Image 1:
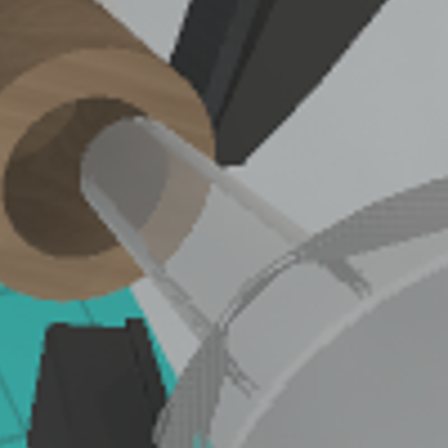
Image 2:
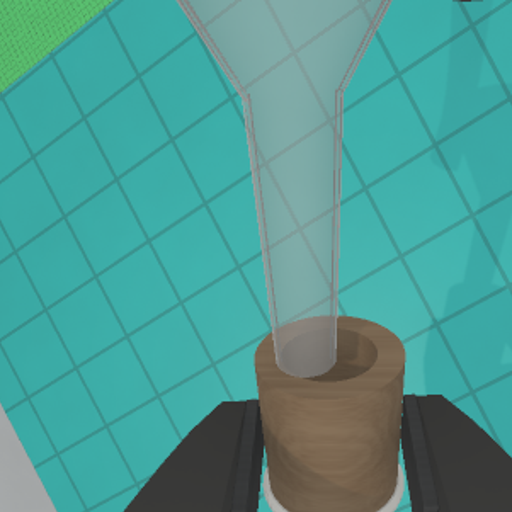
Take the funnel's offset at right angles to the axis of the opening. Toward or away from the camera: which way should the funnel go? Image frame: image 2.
Away from the camera

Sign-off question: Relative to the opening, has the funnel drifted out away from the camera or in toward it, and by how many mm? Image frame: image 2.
In toward the camera, 2.1 mm

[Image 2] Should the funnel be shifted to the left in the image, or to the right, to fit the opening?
It should be shifted to the right.

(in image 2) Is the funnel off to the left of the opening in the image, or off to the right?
It's off to the left.

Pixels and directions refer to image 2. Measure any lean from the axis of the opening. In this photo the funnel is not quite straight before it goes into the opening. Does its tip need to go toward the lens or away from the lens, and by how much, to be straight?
Toward the lens, 2°

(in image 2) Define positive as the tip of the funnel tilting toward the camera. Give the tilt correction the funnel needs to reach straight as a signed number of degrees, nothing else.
2
